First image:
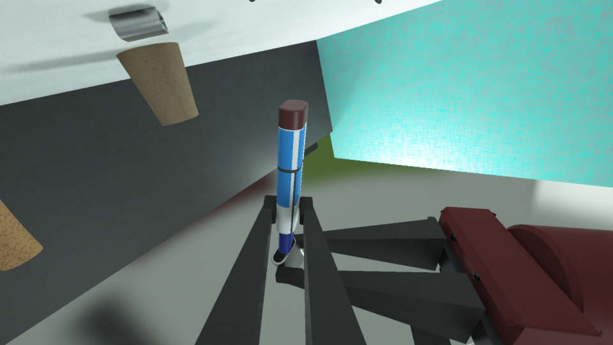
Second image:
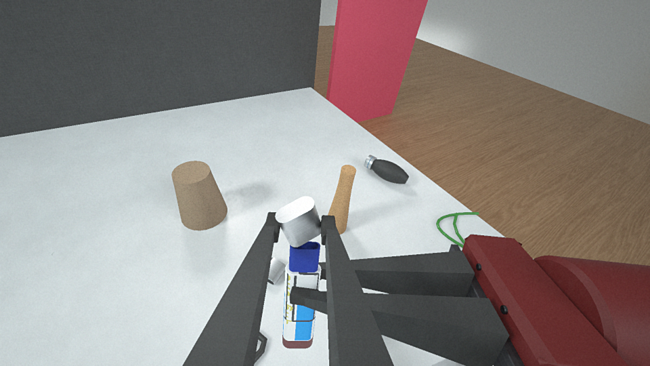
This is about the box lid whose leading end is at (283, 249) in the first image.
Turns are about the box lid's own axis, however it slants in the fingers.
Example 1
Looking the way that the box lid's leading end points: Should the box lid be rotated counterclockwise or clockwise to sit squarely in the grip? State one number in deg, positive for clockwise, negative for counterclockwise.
27

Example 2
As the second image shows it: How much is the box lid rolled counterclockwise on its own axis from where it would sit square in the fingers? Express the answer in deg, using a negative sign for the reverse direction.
27

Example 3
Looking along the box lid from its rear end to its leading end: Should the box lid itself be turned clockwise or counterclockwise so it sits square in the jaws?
Clockwise

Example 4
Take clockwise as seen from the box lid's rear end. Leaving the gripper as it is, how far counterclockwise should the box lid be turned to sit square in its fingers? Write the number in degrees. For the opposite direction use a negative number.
-27
